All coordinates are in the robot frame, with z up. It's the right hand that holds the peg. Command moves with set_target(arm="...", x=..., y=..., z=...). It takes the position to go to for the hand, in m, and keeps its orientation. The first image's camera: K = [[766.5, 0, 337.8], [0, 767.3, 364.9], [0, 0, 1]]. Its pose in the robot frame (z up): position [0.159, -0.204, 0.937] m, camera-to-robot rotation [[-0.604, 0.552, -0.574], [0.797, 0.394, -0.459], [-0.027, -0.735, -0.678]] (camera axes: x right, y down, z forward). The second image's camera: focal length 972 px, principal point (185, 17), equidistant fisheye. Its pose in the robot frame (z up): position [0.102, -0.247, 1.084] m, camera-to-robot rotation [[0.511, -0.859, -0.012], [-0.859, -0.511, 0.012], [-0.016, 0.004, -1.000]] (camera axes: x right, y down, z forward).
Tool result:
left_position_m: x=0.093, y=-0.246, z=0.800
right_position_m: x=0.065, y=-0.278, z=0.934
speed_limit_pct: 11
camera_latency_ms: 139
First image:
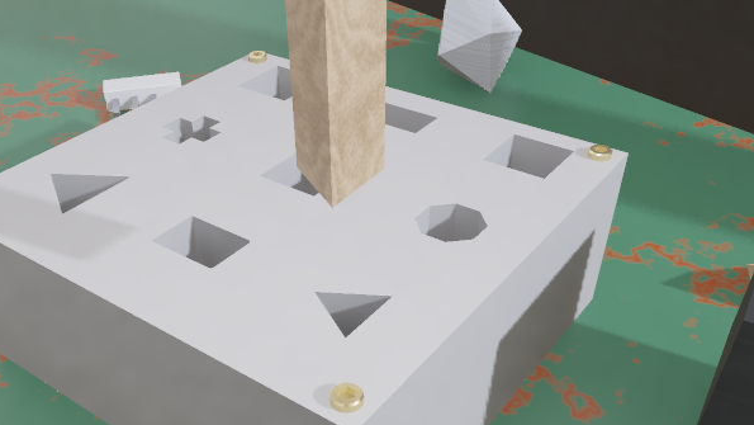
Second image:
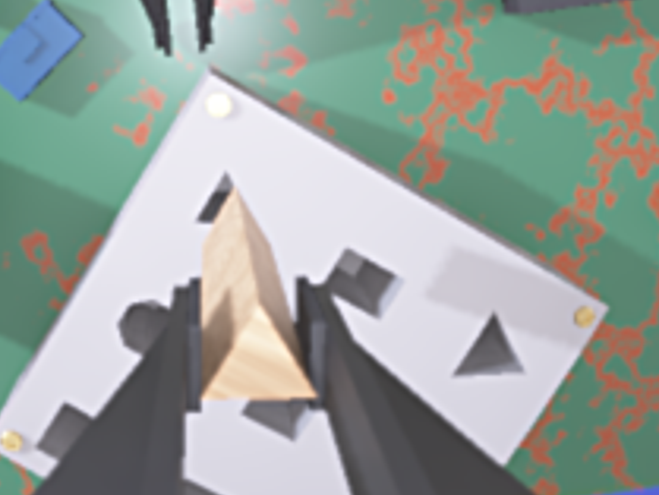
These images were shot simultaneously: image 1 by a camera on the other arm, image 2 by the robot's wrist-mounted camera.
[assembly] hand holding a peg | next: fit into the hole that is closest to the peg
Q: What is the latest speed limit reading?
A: 11%

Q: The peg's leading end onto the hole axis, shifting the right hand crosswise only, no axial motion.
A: set_target(arm="right", x=0.063, y=-0.277, z=0.934)
